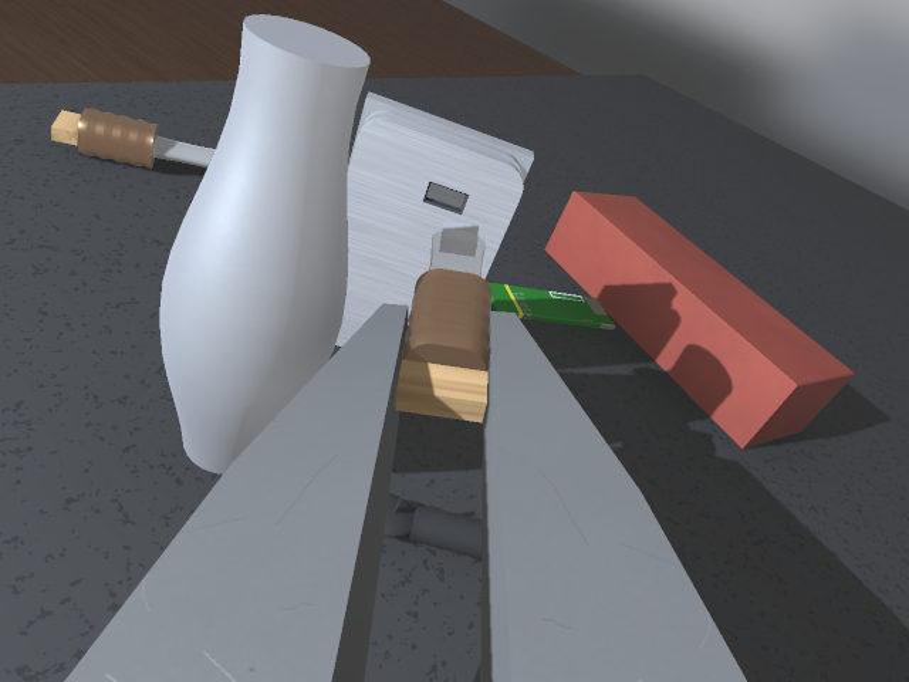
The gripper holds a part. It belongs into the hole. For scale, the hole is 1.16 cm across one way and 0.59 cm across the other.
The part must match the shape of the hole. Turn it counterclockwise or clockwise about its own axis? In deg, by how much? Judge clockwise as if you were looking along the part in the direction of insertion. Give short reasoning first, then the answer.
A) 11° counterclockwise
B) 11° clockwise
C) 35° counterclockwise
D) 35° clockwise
Across its tip, its midline runs from (443, 226) to (476, 231)
Matched to the hole, that would run from (444, 223) to (475, 234)
So it's rolled about 11° counterclockwise
Answer: B
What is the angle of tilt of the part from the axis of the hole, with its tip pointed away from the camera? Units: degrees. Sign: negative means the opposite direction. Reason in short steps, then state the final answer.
If it were straight, the part would be seen about 26° from end-on
It's seen about 29° from end-on
Its rear end leans 29 - 26 = 3° farther from the camera, so its tip points closer to the camera
Answer: -3
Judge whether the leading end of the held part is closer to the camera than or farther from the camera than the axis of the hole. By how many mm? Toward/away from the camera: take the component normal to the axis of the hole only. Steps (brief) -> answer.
Tip at (460, 229), hole at (445, 198)
Gap along the axis ≈ 14.2 mm
Pushed straight in, it lands at (461, 208)
Its miss has a component of 9.0 px farther from the camera
Scale that way ≈ 3.04 px/mm
Offset = 9.0 / 3.04 = 3.0 mm
Answer: 3.0 mm farther
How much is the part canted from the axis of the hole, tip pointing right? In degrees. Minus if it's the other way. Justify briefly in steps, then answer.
Tip at (460, 229)
50 mm back along its center line: (448, 334)
If it were straight, that would be at (454, 326)
The difference has a component of 5.9 px left
At about 4.35 px/mm, that's 5.9 / 4.35 = 1.4 mm
Its rear end leans asin(1.4 / 50) = 2° that way, so its tip points right
Answer: 2
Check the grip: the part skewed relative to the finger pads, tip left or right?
Right
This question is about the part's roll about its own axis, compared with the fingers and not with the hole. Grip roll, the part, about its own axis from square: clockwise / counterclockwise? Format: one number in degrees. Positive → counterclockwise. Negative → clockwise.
-4
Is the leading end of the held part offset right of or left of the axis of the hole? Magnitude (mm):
5.0 mm right
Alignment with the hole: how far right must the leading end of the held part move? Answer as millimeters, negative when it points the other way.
-5.0
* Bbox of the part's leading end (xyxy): [442, 220, 477, 238]
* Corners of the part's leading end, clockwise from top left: (444, 220), (477, 225), (475, 238), (442, 233)
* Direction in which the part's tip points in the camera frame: [0.06, -0.62, 0.78]
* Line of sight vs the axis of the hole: 24°
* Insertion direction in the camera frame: [0.03, -0.58, 0.81]
